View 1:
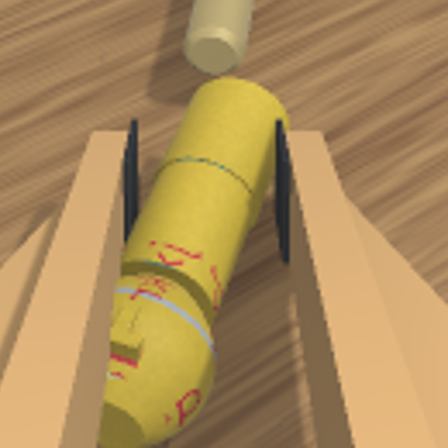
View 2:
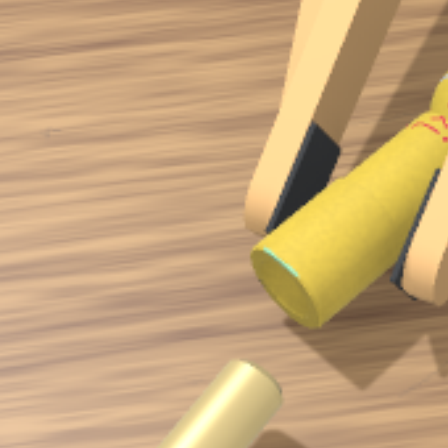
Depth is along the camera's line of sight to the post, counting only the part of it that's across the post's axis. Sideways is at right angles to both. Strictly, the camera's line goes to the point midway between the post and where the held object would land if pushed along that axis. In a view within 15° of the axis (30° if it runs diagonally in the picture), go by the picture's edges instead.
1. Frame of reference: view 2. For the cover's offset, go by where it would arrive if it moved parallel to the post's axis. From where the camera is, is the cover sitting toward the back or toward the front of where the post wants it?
back

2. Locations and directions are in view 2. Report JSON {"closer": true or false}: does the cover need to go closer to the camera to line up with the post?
{"closer": true}

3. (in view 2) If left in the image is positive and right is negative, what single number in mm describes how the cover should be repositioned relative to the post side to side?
-4.3 mm

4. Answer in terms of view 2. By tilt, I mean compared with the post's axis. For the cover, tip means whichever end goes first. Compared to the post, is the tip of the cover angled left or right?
Left.

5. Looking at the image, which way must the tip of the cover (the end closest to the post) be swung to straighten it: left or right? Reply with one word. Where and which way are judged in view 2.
right

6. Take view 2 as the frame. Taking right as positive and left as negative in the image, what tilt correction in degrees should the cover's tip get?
9.7°
